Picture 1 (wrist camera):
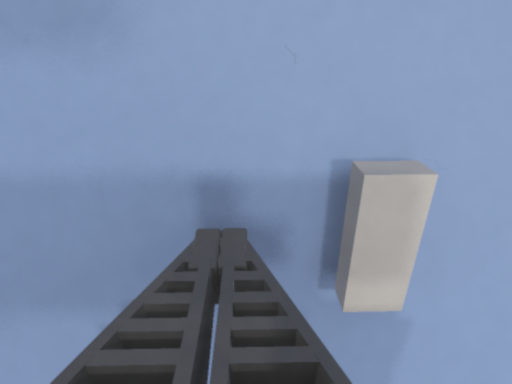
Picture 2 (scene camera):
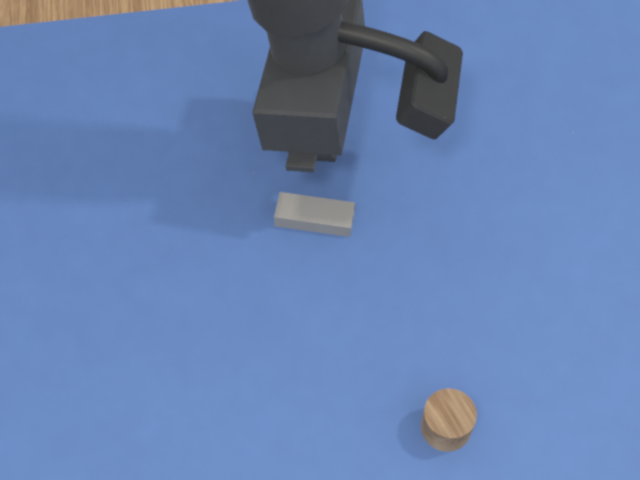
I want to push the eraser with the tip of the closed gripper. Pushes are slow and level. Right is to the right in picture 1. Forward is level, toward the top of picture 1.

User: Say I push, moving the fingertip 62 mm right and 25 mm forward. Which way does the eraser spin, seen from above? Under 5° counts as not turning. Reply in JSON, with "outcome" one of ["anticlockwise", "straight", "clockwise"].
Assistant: {"outcome": "clockwise"}

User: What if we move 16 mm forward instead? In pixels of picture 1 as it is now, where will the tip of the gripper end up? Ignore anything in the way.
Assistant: (220, 206)
